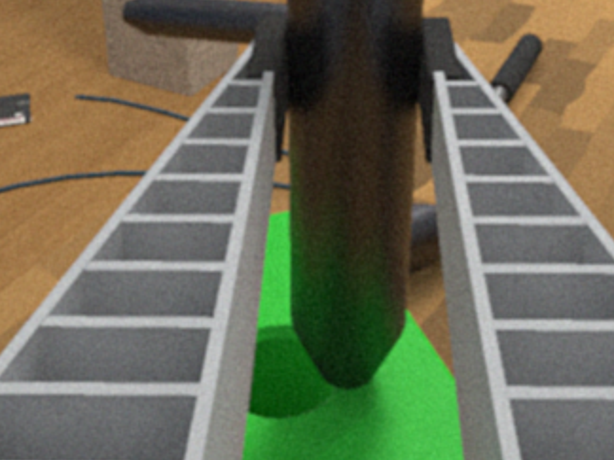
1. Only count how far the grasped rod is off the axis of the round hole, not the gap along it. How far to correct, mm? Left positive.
14.7 mm

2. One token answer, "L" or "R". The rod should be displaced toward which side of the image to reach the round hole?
L

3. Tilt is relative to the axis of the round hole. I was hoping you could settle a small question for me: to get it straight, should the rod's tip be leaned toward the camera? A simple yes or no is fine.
Yes

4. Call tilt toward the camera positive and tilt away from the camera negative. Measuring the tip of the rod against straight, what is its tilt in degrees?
-4°

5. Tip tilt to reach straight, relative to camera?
4° toward the camera.
